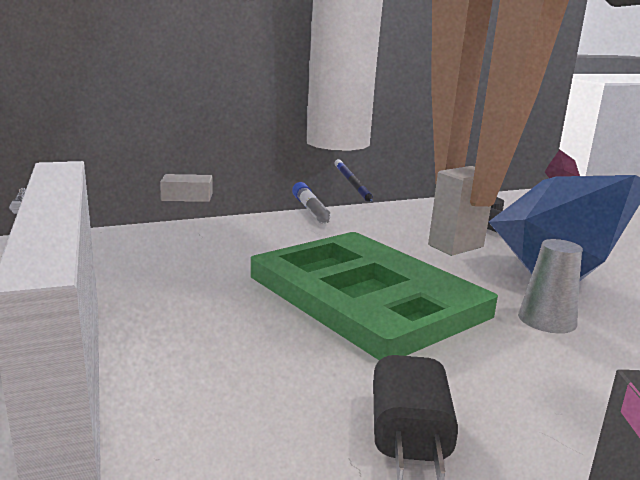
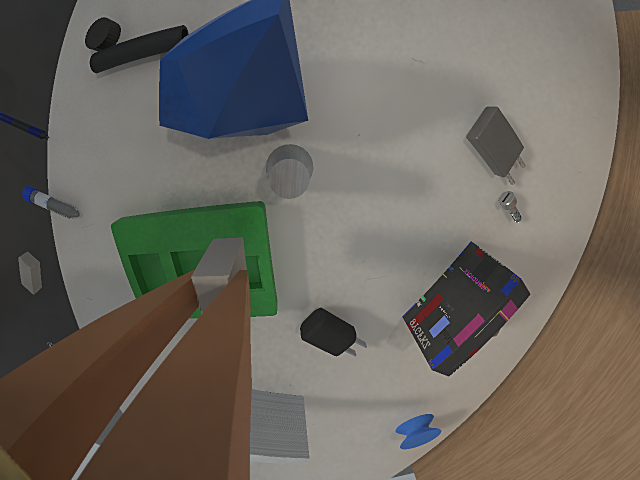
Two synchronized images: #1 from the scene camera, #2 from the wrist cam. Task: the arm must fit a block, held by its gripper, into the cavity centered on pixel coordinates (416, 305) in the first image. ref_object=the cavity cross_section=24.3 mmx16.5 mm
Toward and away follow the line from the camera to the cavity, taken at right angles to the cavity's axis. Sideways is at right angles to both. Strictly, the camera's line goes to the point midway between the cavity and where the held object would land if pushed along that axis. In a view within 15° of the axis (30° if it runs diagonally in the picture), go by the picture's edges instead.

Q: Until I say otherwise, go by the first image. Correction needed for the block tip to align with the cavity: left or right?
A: Left

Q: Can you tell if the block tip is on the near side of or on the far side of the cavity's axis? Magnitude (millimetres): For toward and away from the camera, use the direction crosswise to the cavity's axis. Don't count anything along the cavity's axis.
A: Far side, 20.9 mm

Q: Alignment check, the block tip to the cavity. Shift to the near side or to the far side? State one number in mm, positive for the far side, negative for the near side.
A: -20.9

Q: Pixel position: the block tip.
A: [455, 247]

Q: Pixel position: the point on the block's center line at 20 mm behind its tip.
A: [461, 209]

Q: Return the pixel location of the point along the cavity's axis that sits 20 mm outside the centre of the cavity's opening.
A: [421, 268]

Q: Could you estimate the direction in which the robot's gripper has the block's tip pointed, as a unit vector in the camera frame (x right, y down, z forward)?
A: [-0.05, 0.93, 0.37]

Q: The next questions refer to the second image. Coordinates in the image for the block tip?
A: [231, 258]

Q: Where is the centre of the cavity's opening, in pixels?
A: [247, 275]

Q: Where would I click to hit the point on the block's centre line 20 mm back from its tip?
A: [223, 277]

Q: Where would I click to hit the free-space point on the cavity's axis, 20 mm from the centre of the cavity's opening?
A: [243, 292]

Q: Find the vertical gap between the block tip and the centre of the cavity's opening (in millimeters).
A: 25.4 mm

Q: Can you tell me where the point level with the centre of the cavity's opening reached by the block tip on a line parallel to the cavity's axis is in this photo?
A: [239, 239]

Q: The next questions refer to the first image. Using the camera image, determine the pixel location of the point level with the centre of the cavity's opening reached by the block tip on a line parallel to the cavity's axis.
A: [449, 292]

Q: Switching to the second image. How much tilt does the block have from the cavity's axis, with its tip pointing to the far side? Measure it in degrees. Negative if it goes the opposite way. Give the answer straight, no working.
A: 1

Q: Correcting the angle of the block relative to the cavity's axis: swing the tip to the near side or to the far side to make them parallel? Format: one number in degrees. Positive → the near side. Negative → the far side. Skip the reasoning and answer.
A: 1
